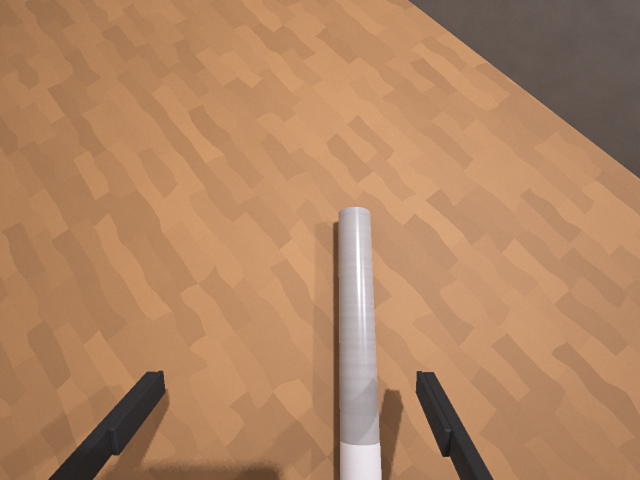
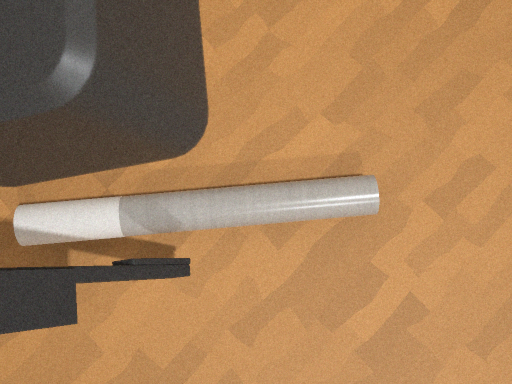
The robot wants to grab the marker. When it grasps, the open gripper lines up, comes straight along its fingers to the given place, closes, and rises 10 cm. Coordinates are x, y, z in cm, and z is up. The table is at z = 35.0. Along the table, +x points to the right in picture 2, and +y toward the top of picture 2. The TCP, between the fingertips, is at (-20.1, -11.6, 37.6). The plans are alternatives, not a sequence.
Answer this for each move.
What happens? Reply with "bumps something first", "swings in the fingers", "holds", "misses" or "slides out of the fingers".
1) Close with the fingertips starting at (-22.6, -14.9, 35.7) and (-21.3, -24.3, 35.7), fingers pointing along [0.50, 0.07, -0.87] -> bumps something first
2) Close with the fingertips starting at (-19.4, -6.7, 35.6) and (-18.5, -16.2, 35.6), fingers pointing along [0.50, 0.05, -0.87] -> holds
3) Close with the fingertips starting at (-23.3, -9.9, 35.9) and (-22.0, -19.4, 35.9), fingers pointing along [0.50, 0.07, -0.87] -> holds
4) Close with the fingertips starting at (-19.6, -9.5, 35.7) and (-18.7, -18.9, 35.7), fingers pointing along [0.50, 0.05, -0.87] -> holds
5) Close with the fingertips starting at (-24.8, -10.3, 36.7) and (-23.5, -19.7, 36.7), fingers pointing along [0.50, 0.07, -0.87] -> slides out of the fingers
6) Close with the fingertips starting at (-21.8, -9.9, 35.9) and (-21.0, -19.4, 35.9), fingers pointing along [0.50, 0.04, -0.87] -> holds
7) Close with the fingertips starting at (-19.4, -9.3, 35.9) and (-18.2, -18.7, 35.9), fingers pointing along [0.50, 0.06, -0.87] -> holds
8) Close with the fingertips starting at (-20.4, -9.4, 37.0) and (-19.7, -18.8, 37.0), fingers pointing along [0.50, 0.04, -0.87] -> misses
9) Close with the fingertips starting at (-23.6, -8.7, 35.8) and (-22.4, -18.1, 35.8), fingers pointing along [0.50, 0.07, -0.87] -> holds
